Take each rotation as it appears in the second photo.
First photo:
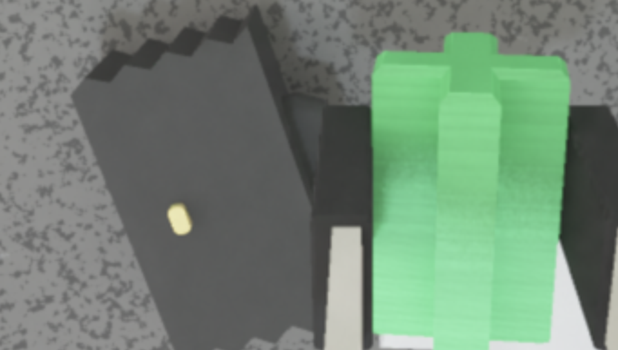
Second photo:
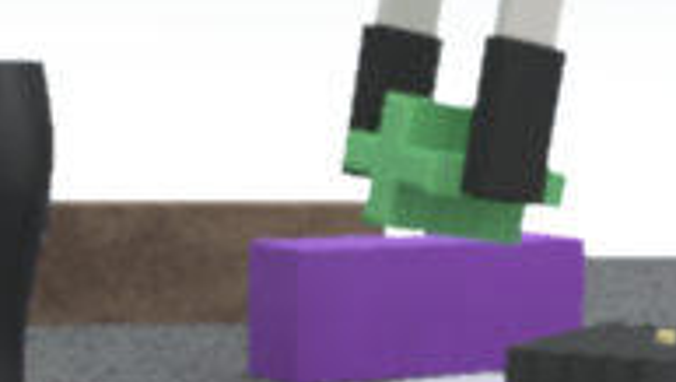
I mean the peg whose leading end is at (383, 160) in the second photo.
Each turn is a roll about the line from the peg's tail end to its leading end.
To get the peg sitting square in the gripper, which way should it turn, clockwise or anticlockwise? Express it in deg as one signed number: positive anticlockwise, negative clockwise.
+6
